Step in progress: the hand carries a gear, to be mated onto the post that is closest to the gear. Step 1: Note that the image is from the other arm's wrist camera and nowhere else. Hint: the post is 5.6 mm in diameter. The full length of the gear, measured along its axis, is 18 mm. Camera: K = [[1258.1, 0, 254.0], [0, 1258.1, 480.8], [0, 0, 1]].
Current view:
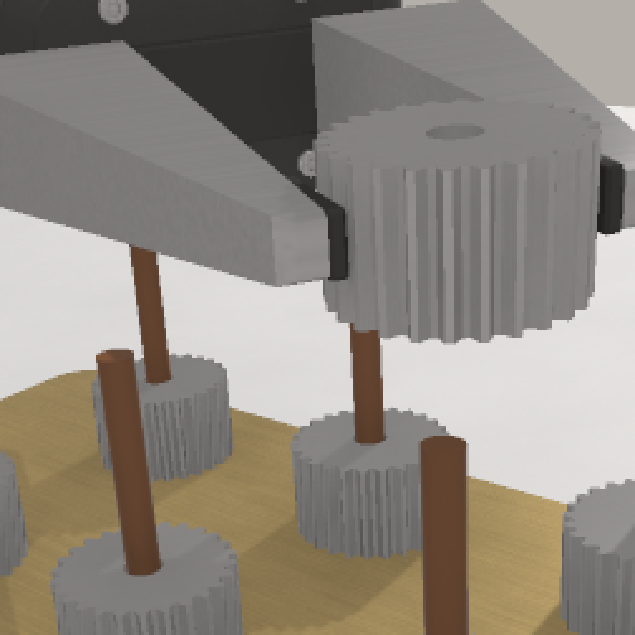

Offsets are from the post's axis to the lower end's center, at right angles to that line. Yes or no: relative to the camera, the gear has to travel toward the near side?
Yes
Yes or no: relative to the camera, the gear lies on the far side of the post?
Yes
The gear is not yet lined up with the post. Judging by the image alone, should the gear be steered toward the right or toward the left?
Toward the left
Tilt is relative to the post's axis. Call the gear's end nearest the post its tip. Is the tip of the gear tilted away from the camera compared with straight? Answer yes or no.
yes
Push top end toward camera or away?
away
